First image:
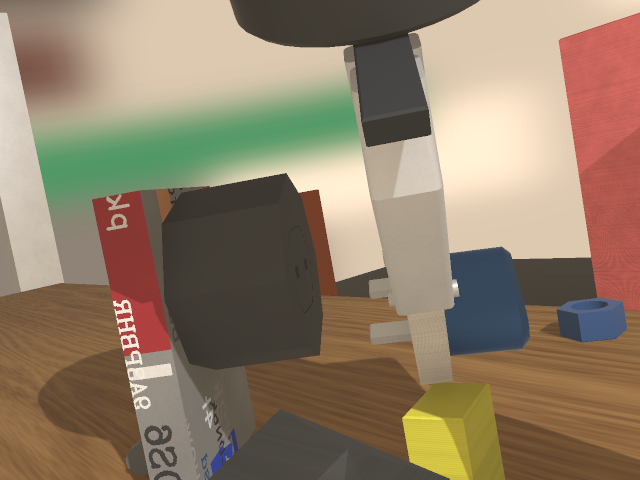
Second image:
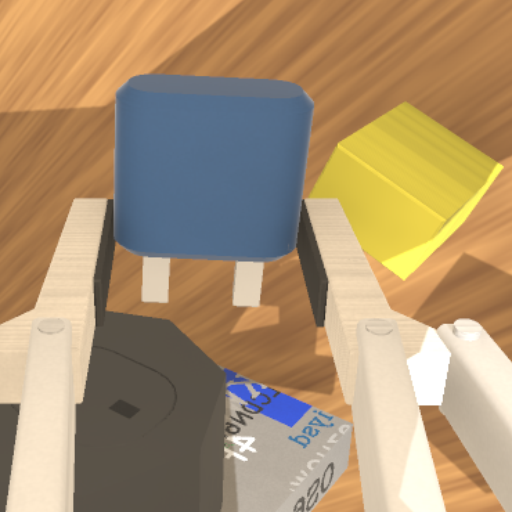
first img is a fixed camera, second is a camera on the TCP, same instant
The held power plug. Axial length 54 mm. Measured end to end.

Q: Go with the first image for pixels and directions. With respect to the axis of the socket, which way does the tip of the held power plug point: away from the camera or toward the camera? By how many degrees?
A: 2° away
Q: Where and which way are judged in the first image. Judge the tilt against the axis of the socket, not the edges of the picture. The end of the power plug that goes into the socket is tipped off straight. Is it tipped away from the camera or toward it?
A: away
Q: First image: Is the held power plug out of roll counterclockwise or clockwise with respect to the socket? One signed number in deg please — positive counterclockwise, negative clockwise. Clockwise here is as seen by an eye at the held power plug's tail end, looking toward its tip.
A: 37
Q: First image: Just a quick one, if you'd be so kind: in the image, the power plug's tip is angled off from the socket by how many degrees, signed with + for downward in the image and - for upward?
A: -2°
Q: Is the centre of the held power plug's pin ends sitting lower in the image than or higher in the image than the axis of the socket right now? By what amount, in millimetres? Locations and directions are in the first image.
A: 20.9 mm lower
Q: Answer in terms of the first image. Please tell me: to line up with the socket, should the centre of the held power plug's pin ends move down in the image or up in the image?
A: up
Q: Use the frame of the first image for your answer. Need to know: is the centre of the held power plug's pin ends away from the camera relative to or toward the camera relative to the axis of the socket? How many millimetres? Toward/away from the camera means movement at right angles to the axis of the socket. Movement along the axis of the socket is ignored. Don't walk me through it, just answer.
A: 17.9 mm toward
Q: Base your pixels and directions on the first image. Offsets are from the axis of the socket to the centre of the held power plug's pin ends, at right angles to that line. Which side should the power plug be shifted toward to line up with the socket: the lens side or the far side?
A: the far side
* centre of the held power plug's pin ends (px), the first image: [369, 311]
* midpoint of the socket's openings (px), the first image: [301, 268]
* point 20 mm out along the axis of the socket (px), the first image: [349, 260]
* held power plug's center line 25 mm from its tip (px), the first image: [437, 303]
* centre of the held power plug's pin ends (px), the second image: [200, 301]
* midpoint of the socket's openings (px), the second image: [91, 392]
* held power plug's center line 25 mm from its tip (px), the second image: [206, 208]
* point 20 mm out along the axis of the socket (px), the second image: [87, 326]
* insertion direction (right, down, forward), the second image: [0.01, 0.88, 0.47]
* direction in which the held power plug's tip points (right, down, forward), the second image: [-0.04, 0.88, 0.47]
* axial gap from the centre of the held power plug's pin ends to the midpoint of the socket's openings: 26.5 mm
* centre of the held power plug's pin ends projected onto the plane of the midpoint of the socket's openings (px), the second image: [198, 388]
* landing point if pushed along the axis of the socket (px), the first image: [301, 321]
